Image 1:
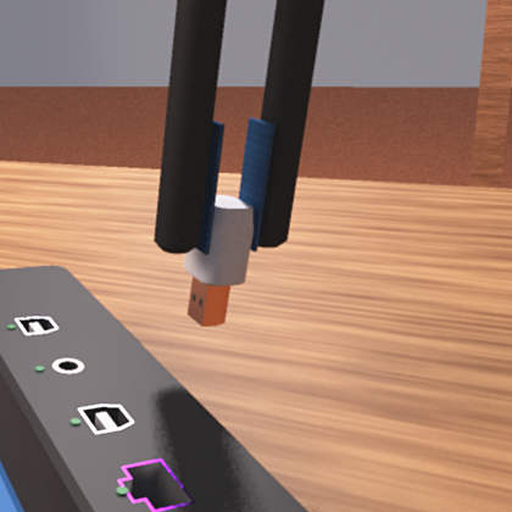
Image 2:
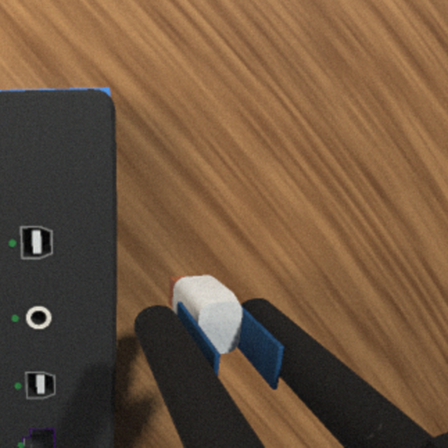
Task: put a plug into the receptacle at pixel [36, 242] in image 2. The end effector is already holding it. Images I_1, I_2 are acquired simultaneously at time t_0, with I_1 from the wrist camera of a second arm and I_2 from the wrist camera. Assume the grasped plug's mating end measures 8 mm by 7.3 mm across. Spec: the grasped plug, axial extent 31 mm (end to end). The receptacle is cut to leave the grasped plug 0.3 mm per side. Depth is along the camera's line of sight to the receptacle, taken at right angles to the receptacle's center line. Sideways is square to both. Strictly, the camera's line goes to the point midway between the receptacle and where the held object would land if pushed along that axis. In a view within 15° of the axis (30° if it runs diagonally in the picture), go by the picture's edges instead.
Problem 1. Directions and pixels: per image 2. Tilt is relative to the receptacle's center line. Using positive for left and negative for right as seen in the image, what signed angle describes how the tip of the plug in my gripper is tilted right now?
2.4°
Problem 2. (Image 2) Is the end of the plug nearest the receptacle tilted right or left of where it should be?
left
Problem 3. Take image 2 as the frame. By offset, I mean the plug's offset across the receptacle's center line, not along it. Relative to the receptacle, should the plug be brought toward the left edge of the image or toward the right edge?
It should be brought toward the left edge.
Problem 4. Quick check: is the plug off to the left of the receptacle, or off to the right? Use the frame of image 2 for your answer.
It's off to the right.
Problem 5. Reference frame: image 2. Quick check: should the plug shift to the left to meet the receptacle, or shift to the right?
It should shift to the left.
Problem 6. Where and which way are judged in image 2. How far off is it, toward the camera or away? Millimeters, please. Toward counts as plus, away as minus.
-29.0 mm
